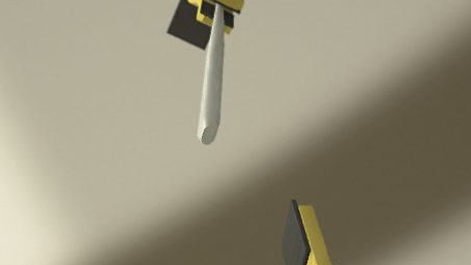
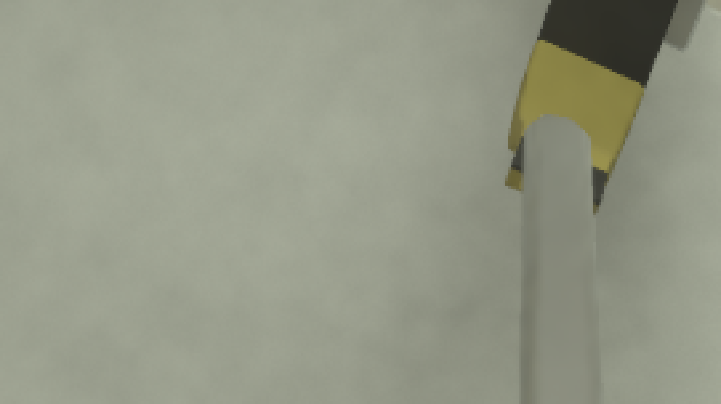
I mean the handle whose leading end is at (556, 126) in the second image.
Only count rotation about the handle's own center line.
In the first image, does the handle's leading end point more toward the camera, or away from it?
Toward
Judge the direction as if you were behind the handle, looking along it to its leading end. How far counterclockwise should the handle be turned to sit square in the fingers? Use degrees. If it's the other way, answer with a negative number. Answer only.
9
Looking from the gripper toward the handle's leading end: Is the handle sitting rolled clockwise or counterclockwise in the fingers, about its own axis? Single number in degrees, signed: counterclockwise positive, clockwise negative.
-9
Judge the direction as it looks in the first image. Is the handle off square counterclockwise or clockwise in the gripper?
Counterclockwise
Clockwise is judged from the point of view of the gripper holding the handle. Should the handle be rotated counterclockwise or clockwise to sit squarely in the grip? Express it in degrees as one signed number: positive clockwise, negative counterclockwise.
-9
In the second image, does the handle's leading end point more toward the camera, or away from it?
Away
